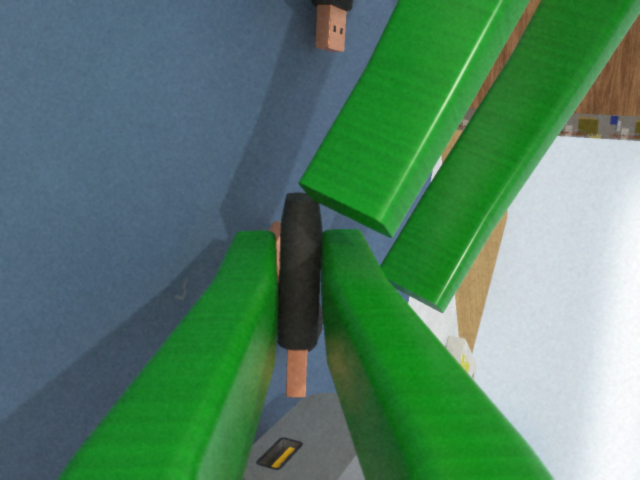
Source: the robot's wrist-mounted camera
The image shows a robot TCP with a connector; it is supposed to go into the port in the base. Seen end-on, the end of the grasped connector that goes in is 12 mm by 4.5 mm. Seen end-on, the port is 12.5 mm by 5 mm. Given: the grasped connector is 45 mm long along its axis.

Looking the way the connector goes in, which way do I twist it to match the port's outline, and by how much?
Clockwise, 26°

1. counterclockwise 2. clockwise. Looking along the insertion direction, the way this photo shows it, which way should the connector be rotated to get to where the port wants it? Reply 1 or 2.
2

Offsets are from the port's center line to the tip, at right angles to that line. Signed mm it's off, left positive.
-3 mm
